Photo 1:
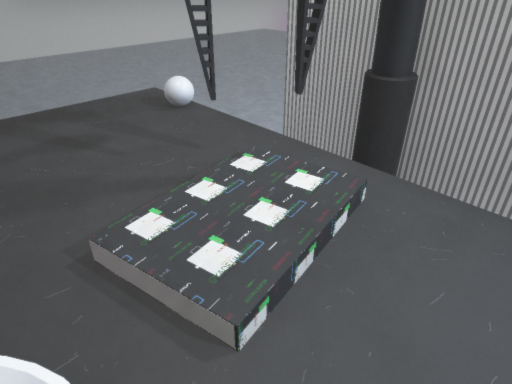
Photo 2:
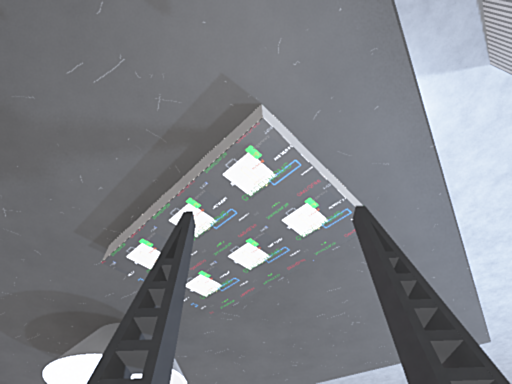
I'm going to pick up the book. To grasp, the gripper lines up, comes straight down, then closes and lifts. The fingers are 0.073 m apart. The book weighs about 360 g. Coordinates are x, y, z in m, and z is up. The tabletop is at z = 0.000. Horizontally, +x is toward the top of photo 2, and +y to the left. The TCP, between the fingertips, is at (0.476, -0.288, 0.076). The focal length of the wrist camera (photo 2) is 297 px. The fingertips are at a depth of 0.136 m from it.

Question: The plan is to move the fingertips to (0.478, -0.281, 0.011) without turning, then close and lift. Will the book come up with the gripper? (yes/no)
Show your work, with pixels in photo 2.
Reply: Open fingertips: (196, 142) and (314, 138)
Their height above the table: 0.011 m
Way in: clear.
The fingers overlap it by 0.009 m from their tips.
They meet a corner or a slope.
That's too steep for friction to hold.
Answer: no
